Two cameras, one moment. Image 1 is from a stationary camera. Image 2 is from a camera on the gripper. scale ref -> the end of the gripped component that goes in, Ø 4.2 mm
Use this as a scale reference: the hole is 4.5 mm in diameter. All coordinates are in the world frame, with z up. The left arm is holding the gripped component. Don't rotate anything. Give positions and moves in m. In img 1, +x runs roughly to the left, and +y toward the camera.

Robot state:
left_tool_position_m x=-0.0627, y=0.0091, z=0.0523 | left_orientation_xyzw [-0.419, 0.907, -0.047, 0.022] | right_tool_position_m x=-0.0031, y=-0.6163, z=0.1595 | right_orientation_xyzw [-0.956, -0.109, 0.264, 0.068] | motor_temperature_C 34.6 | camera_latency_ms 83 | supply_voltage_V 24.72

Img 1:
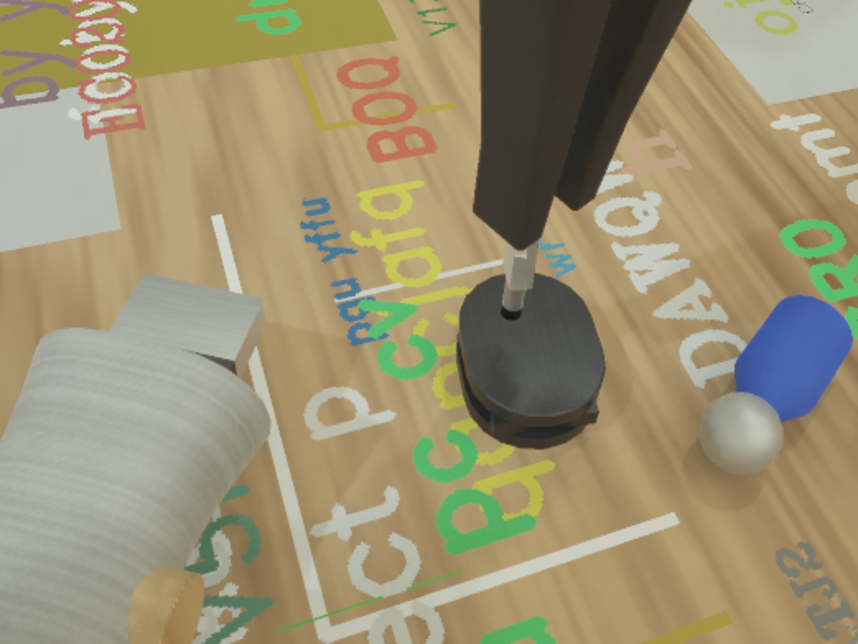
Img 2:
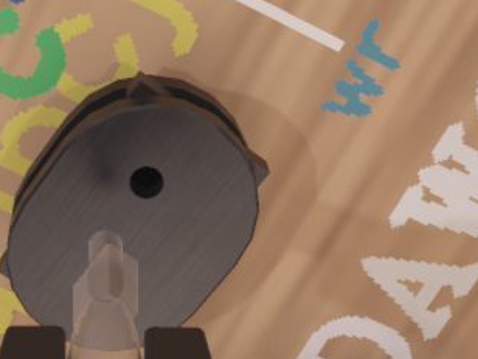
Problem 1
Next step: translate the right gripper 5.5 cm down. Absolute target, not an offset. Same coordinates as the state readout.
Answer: x=-0.0031, y=-0.6163, z=0.1045
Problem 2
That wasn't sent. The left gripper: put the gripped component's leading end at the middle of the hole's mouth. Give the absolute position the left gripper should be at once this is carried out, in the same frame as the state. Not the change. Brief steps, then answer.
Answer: Now at x=-0.0627, y=0.0091, z=0.0523
Move by x=-0.0004, y=-0.0065, z=-0.0108
x: -0.0627 - 0.0004 = -0.0631
y: 0.0091 - 0.0065 = 0.0026
z: 0.0523 - 0.0108 = 0.0415
Answer: x=-0.0631, y=0.0026, z=0.0415
